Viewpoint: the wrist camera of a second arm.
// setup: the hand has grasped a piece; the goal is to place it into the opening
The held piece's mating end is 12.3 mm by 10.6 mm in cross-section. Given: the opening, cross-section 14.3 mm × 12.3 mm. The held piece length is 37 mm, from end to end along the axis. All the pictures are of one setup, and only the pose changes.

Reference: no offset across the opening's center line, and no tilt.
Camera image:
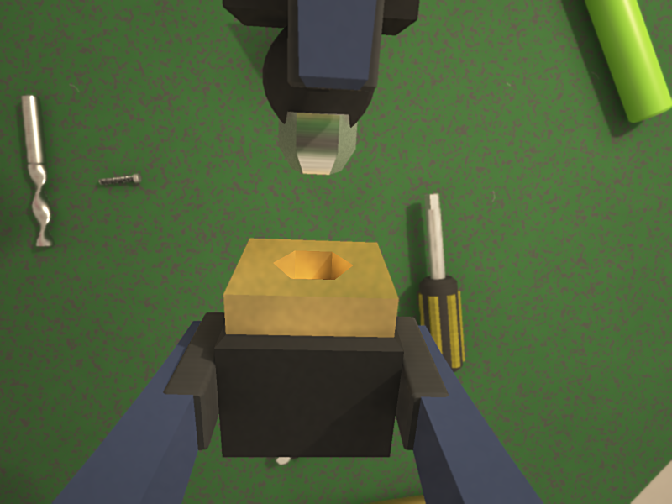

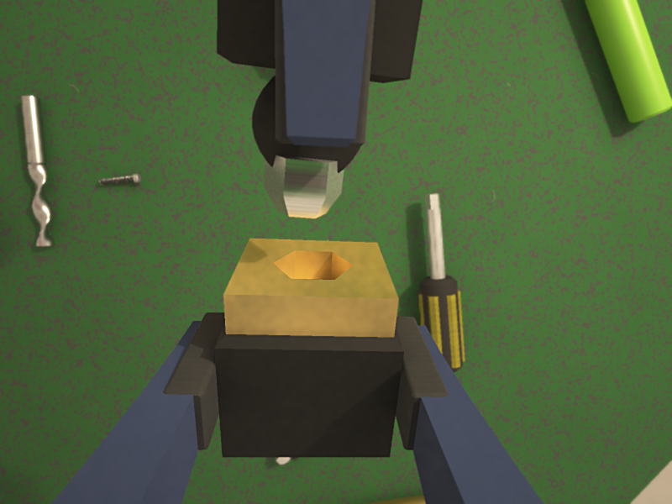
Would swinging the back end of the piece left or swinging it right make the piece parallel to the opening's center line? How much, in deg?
Left, 3.6 degrees
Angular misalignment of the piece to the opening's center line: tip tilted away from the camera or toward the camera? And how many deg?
Toward, 1.2 degrees
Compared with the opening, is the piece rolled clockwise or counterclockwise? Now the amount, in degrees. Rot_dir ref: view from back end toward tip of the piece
Counterclockwise, 4.2 degrees
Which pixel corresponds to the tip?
(301, 211)
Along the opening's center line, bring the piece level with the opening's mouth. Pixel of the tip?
(300, 270)

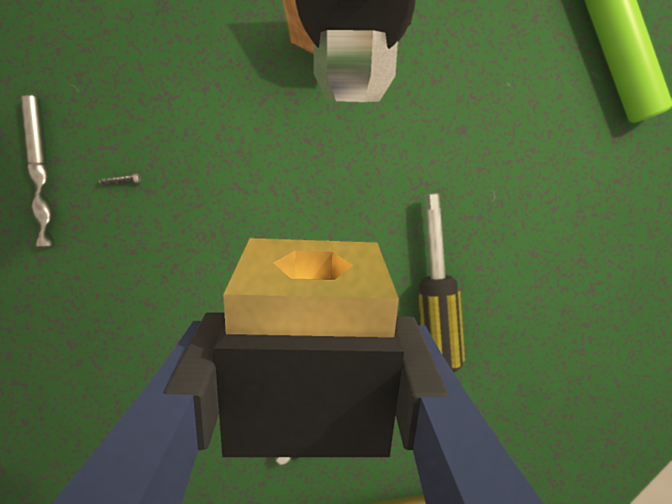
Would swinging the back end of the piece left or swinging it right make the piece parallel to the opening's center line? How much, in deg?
Right, 1.8 degrees
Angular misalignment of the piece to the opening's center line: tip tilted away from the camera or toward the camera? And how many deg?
Away, 1.4 degrees
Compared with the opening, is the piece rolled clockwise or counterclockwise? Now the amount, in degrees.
Clockwise, 12.4 degrees
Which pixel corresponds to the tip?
(353, 100)
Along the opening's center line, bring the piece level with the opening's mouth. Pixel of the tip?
(342, 265)

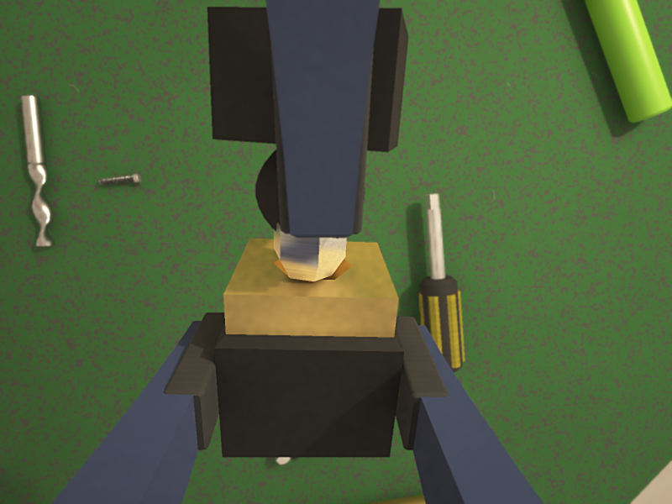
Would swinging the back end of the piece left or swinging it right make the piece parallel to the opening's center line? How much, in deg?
Left, 0.4 degrees
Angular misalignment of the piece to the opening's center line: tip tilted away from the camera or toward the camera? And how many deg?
Toward, 3.4 degrees
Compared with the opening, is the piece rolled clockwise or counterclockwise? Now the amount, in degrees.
Clockwise, 15.2 degrees
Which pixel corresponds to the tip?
(308, 272)
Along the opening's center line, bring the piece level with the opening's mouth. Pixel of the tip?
(308, 274)

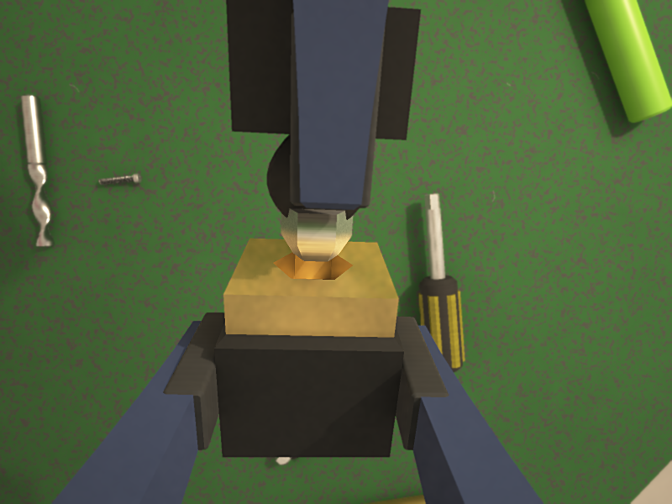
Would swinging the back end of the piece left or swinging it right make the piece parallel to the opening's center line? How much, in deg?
0.0 degrees
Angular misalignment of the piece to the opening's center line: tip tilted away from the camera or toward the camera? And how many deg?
0.0 degrees
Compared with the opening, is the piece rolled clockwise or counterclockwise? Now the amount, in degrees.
0.0 degrees
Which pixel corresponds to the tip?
(315, 253)
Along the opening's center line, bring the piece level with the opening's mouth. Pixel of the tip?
(315, 263)

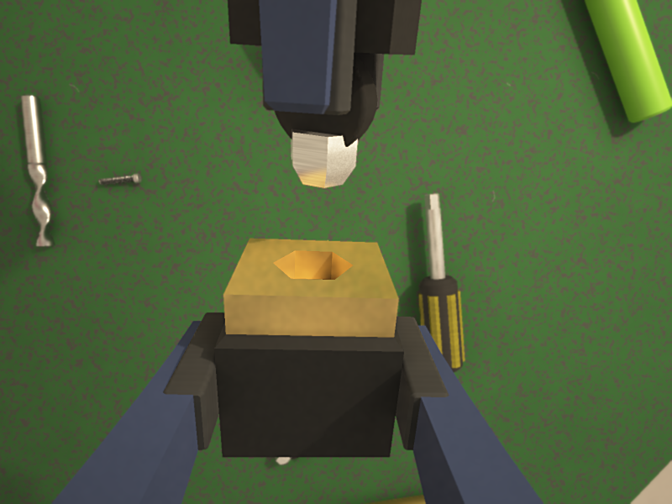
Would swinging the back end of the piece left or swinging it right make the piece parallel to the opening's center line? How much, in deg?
0.0 degrees
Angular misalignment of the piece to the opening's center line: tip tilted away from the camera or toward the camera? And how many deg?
Away, 5.3 degrees
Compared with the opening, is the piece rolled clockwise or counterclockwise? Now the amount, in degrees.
Clockwise, 24.0 degrees
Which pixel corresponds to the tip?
(321, 180)
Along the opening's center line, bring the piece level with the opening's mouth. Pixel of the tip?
(319, 252)

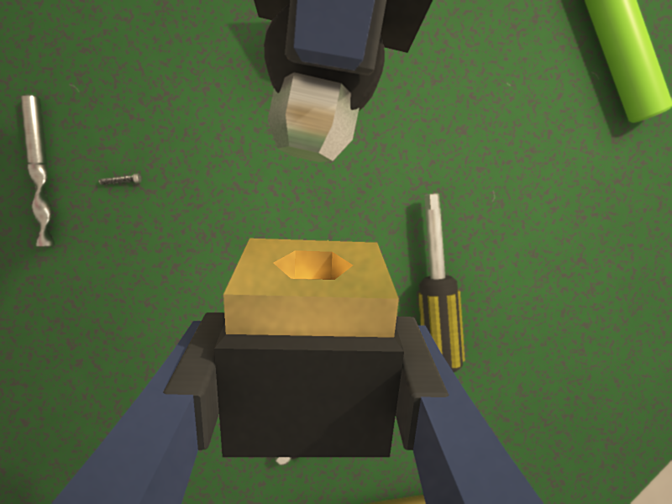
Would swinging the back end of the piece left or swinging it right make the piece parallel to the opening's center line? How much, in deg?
Left, 10.3 degrees
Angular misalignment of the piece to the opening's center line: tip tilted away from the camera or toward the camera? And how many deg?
Toward, 19.1 degrees
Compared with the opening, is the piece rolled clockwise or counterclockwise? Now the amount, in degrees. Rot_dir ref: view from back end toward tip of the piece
Clockwise, 2.6 degrees
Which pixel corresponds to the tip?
(305, 154)
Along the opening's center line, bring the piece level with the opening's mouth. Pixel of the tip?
(302, 282)
